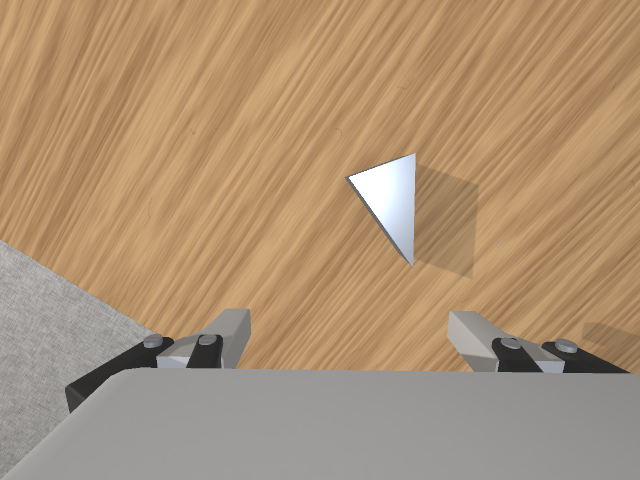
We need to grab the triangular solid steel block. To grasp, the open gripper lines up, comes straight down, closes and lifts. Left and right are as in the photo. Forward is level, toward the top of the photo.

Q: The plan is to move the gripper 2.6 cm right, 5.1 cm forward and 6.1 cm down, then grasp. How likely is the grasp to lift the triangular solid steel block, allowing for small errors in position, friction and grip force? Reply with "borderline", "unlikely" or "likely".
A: likely

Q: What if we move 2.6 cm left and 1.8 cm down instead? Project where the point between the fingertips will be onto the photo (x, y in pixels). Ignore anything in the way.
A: [285, 302]

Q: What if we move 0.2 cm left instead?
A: [344, 323]
